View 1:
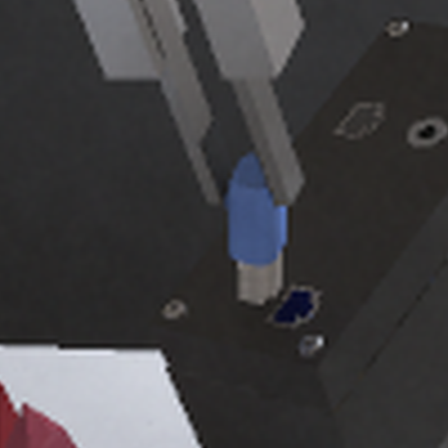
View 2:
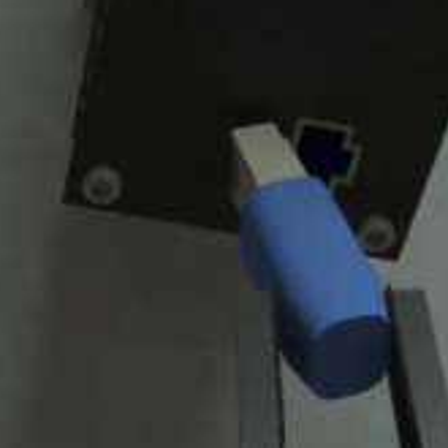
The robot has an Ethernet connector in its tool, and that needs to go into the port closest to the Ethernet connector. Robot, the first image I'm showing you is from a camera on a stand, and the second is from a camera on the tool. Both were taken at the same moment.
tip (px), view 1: (259, 287)
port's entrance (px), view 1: (293, 306)
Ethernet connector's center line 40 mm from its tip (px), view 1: (256, 171)
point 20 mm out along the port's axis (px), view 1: (272, 250)
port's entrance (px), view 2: (315, 158)
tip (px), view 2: (251, 157)
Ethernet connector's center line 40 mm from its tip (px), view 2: (350, 357)
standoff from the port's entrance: 3.6 mm
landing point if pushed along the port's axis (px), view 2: (251, 142)
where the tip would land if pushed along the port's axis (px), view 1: (262, 297)
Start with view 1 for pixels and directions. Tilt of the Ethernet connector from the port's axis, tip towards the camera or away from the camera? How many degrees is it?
away, 7°
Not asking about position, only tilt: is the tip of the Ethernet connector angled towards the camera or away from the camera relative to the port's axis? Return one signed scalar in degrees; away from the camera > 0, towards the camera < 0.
+7
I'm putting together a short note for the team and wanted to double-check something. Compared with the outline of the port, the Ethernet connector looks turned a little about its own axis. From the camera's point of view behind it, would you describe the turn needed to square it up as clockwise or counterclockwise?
Clockwise
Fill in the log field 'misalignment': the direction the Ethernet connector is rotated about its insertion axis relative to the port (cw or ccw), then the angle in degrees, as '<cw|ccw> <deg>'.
ccw 13
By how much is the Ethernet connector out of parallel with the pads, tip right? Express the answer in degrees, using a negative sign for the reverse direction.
-15
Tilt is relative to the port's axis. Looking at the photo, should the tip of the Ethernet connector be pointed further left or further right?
It should be pointed further right.
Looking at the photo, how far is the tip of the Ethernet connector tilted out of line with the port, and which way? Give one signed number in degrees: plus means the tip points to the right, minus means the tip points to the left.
-14°
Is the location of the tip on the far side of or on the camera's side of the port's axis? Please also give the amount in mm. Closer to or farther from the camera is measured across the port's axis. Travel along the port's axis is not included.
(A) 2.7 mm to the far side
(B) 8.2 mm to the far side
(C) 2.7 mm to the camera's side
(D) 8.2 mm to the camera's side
B
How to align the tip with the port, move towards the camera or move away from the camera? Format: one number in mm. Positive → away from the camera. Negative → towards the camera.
-8.2
